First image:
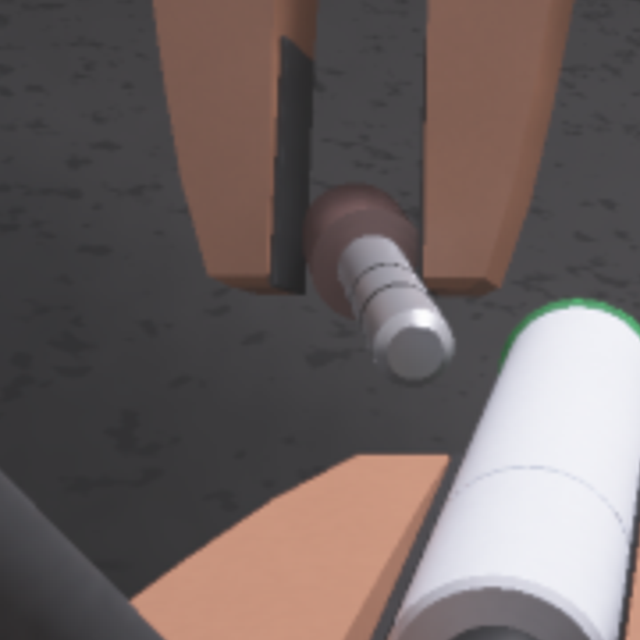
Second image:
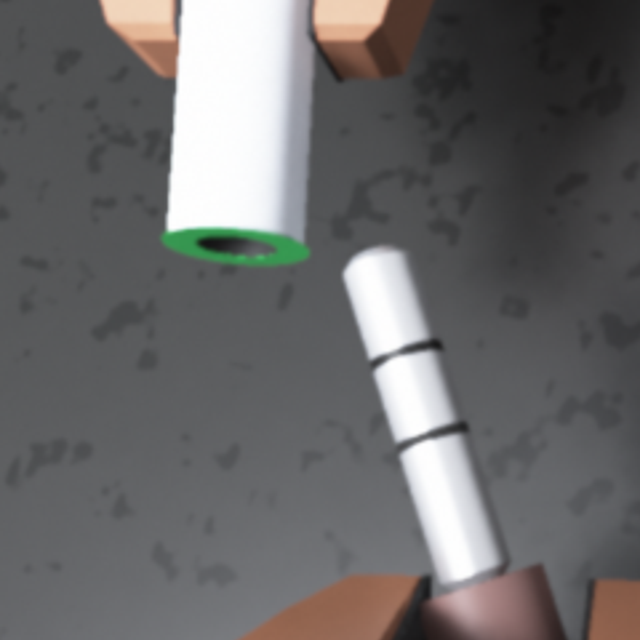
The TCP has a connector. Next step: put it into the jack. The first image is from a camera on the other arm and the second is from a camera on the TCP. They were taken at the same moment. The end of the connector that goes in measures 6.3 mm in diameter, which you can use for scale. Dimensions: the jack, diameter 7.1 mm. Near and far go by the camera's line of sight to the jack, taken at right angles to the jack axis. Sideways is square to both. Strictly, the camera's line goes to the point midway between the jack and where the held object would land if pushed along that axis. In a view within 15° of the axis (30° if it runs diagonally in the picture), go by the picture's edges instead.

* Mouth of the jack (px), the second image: (236, 246)
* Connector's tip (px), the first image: (415, 352)
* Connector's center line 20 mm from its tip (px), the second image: (444, 472)
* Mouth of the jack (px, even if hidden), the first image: (579, 377)
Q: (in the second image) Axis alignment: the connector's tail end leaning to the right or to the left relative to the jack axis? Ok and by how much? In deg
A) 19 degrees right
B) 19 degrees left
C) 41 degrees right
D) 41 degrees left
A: A
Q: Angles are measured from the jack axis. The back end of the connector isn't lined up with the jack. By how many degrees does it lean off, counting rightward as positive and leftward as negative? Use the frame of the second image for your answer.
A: +19°
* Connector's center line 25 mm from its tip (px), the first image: (376, 277)
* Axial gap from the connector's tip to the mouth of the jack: 1.1 mm
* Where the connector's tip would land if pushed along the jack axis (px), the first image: (412, 356)
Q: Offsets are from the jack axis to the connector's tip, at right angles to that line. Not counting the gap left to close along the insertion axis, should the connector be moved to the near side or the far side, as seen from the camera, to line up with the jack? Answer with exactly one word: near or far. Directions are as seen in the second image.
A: far
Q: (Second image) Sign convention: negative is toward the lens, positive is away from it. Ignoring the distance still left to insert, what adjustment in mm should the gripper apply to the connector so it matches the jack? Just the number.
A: 5.3
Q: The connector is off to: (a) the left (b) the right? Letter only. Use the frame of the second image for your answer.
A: b
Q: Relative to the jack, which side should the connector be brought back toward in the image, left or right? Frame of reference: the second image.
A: Left
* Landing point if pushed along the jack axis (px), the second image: (376, 243)
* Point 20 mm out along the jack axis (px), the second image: (223, 468)
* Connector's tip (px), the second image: (375, 255)
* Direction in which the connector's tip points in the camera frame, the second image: [-0.31, -0.94, 0.10]
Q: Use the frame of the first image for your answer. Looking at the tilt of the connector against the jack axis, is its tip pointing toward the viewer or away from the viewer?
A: Toward
